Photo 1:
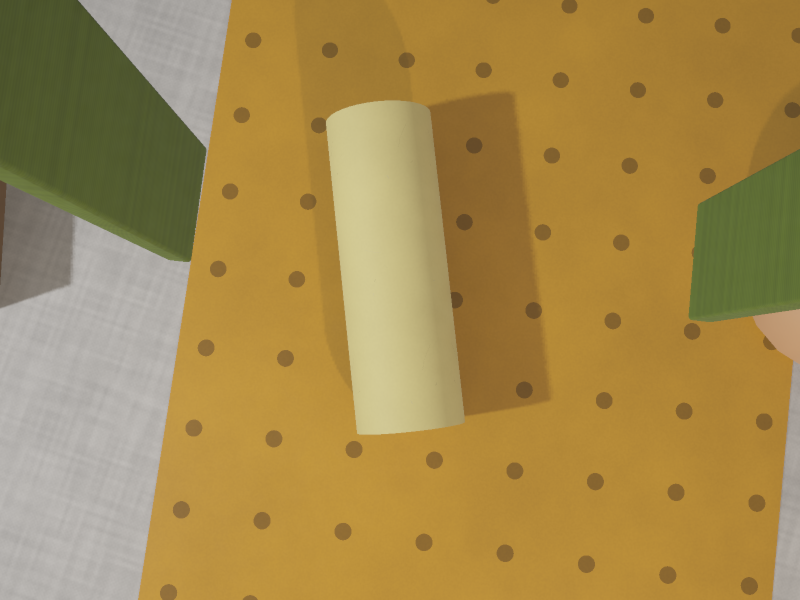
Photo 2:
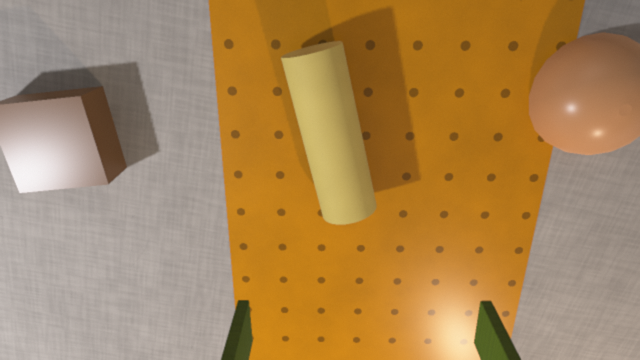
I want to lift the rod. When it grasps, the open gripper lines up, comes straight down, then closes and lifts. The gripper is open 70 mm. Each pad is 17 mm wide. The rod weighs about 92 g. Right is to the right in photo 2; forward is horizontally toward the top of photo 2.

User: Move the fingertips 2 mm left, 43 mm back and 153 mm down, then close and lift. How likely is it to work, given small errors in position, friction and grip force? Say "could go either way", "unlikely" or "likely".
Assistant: could go either way
